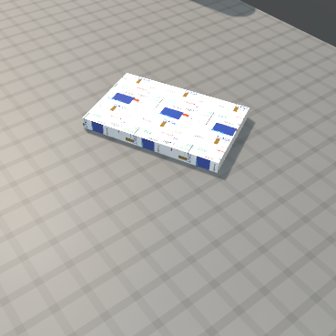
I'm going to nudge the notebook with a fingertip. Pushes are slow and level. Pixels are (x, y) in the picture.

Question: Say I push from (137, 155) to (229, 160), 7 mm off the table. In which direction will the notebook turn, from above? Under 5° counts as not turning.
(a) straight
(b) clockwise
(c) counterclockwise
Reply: c

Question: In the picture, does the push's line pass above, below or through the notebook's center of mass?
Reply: Below it

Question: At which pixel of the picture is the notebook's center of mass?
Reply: (167, 117)

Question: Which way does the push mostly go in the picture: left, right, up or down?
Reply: right
